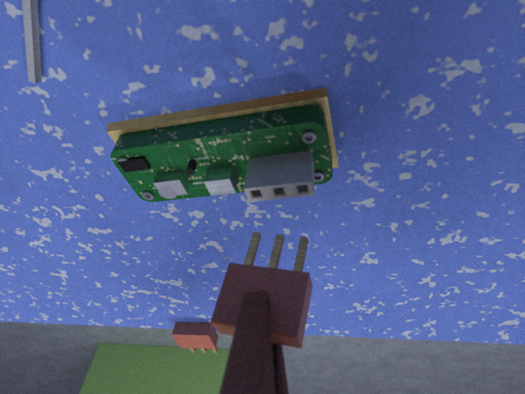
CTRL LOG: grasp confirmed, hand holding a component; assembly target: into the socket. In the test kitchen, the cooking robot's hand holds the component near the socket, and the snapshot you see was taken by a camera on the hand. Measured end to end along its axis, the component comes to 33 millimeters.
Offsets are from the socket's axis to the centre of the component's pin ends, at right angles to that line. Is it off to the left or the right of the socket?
right

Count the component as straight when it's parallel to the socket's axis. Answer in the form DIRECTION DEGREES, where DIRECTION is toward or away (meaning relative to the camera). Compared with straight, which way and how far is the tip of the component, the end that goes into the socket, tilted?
toward 5

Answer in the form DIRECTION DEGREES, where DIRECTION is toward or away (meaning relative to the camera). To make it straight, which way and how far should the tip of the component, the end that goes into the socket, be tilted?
away 5

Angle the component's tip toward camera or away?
away

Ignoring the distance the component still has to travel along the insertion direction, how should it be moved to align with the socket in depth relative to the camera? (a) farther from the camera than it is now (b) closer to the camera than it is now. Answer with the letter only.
b

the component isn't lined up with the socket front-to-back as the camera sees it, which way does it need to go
forward, toward the camera

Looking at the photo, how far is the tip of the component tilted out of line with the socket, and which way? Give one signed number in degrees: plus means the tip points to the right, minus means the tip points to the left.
9°

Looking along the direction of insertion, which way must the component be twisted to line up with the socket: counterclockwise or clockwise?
counterclockwise

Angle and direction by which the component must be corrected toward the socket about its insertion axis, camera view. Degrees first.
3° counterclockwise
